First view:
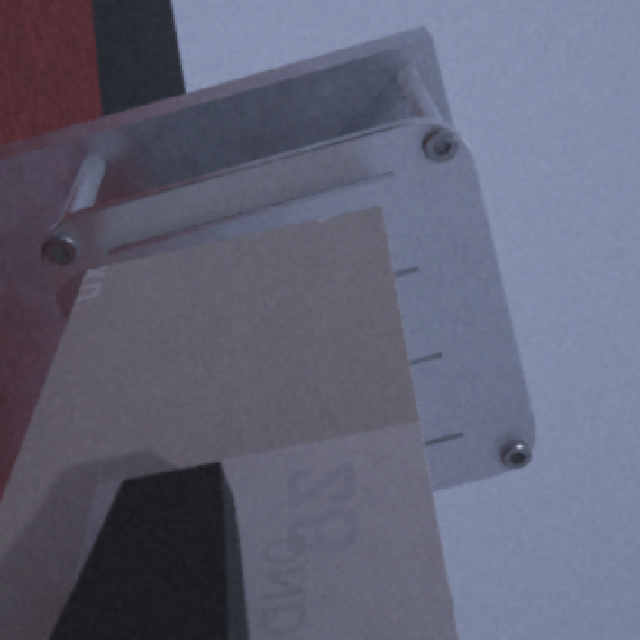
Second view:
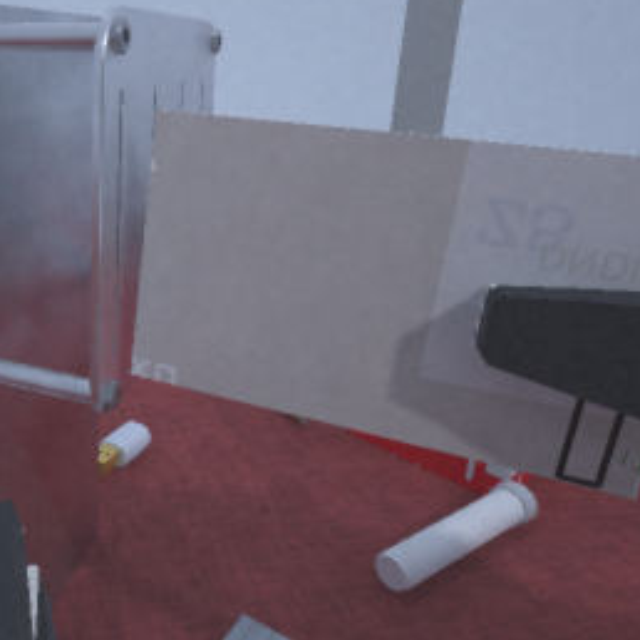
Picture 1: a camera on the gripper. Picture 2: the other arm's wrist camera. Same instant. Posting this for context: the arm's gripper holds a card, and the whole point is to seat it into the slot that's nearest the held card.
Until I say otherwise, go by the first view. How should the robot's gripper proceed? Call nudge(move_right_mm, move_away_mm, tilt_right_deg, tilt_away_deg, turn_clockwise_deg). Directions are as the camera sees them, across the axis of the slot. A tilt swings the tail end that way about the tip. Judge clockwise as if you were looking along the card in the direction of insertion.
nudge(2.7, -2.6, 3, -3, -1)
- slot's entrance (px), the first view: [247, 214]
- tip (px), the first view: [232, 239]
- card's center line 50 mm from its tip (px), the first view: [207, 455]
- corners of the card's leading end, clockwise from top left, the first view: [94, 267], [373, 206], [374, 210], [96, 271]
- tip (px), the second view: [142, 248]
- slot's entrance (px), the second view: [118, 231]
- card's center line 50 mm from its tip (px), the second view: [423, 297]
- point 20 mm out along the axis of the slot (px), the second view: [219, 243]
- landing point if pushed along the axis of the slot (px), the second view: [120, 245]
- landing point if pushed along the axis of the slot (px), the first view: [232, 226]
